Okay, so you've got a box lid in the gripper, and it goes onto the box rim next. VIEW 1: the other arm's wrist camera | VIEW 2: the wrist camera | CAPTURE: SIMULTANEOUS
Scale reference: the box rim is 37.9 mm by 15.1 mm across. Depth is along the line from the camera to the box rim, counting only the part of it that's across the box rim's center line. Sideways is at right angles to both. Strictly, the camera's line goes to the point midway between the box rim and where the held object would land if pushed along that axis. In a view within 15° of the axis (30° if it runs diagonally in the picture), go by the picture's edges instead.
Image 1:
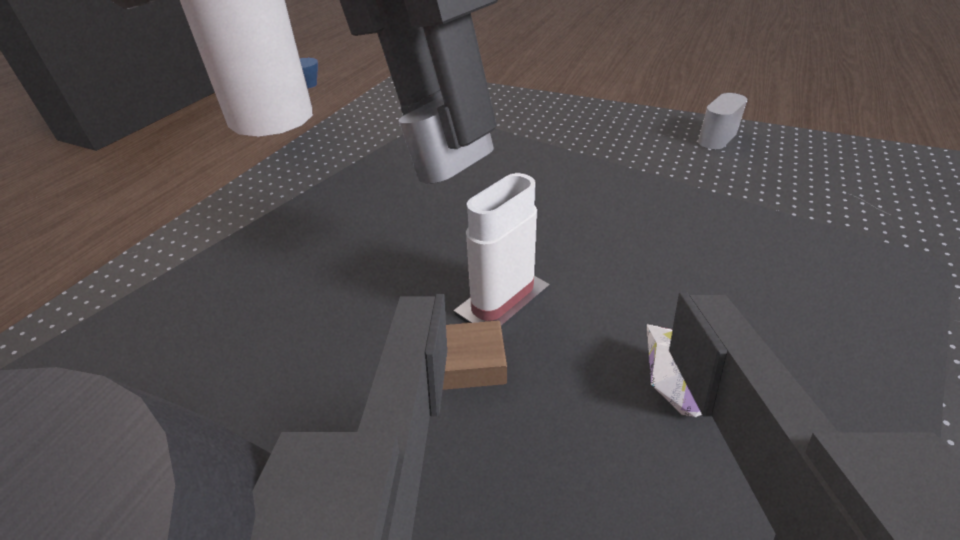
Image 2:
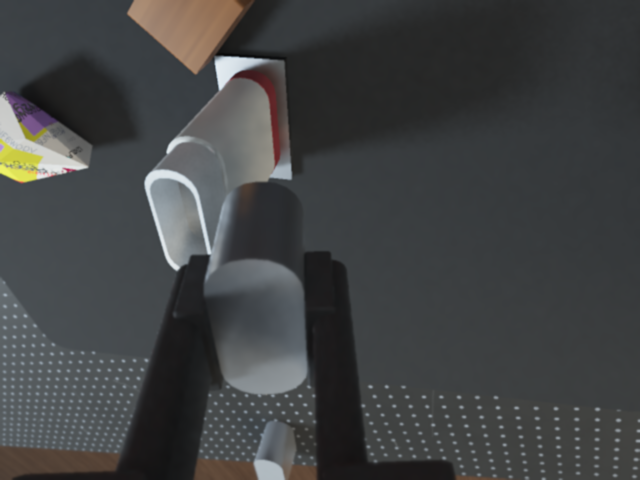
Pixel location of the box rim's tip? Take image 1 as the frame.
(501, 192)
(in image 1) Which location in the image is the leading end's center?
(456, 163)
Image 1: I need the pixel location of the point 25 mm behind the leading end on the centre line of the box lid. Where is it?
(442, 111)
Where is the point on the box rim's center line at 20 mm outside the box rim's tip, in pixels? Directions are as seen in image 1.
(501, 152)
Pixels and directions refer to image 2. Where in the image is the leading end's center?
(267, 251)
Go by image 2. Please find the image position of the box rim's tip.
(181, 228)
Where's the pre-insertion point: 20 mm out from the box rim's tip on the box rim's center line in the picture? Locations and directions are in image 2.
(146, 277)
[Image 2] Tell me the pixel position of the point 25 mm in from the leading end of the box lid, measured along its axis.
(260, 324)
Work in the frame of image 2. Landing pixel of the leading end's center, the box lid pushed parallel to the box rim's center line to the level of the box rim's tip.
(273, 237)
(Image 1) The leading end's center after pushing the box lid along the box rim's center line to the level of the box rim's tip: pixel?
(457, 173)
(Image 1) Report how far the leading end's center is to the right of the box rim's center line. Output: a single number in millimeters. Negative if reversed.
-20
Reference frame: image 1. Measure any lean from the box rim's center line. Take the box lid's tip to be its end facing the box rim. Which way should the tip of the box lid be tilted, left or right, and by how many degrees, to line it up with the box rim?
Left, 12 degrees
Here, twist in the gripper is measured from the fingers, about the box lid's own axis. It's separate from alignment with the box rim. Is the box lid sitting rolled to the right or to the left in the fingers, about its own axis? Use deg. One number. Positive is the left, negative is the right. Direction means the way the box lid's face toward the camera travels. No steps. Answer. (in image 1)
0
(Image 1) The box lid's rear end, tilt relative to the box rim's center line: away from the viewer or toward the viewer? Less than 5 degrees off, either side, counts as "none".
Away
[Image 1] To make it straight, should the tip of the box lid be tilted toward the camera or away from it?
The tip should be tilted 9° away from the camera.
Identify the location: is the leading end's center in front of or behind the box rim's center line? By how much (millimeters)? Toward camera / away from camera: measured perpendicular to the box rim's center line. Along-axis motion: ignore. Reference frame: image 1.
Behind, 18 mm
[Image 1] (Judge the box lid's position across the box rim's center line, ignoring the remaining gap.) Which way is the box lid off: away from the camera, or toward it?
away
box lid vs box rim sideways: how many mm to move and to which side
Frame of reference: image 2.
23 mm, left
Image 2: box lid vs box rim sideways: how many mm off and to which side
23 mm, right
